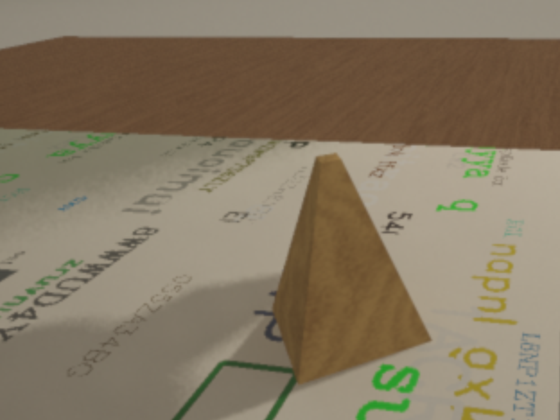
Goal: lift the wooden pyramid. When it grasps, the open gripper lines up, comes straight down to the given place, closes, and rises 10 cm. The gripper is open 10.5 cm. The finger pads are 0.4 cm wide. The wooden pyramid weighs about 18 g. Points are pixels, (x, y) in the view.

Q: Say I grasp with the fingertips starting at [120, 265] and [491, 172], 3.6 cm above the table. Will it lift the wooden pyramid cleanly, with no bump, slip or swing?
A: Yes
